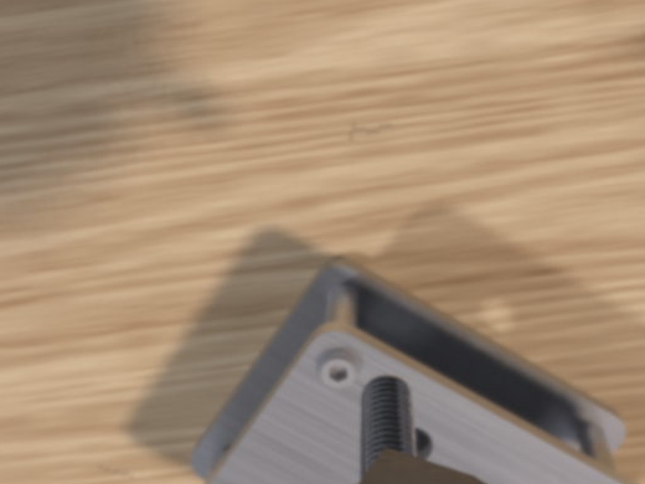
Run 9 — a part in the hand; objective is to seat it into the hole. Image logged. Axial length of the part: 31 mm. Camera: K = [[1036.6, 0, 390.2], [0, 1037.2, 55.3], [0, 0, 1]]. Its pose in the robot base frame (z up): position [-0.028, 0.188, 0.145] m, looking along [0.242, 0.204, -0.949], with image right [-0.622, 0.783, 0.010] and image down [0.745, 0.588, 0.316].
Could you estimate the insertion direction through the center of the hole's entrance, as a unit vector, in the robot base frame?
[0.00, 0.00, -1.00]
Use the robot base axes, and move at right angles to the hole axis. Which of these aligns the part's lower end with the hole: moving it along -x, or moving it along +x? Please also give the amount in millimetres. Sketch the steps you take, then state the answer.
Move right ≈ 2.8 mm, along [-0.64, 0.77, 0.00]
Move farther from the camera ≈ 32.0 mm, along [0.77, 0.64, 0.00]
x: 2.8 × -0.64 + 32.0 × 0.77 = 22.8 mm
So: 22.8 mm +x
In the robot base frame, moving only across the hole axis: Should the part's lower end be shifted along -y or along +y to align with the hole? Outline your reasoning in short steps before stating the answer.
Move right ≈ 2.8 mm, along [-0.64, 0.77, 0.00]
Move farther from the camera ≈ 32.0 mm, along [0.77, 0.64, 0.00]
y: 2.8 × 0.77 + 32.0 × 0.64 = 22.6 mm
So: +y
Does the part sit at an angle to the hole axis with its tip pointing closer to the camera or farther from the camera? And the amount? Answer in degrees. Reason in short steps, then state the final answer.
If it were straight, the part would be seen about 37° from end-on
It's seen about 37° from end-on
Its rear end leans 37 - 37 = 0°
So: 0 degrees
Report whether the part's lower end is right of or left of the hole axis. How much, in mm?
2.8 mm left
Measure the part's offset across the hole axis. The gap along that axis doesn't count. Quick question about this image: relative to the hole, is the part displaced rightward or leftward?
It's displaced leftward.
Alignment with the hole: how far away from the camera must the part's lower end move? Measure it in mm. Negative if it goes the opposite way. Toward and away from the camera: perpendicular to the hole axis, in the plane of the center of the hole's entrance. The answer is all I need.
+32.0
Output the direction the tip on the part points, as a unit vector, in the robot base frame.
[0.01, -0.01, -1.00]
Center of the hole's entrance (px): [409, 446]
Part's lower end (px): [386, 395]
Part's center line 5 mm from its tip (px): [387, 424]
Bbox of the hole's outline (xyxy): [387, 427, 432, 465]
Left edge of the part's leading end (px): [361, 396]
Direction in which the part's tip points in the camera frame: [-0.02, -0.32, 0.95]
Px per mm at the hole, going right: 6.6
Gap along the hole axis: 30.7 mm
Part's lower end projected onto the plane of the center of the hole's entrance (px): [385, 259]
